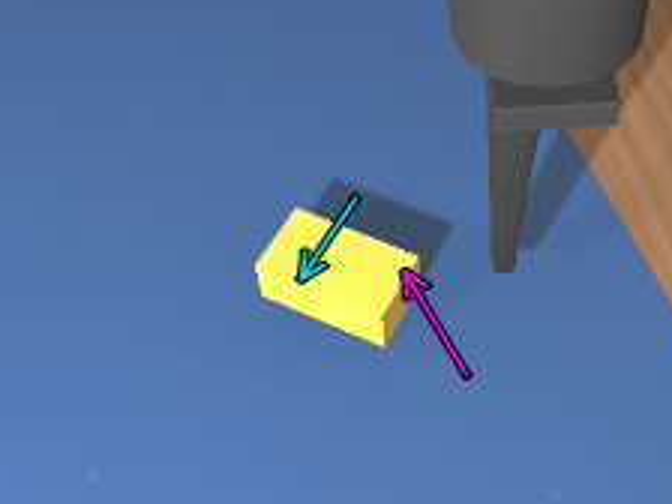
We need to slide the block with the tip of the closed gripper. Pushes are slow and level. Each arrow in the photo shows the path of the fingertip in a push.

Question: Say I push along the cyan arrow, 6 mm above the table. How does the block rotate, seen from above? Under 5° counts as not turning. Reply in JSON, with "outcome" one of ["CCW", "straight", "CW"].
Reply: {"outcome": "CCW"}
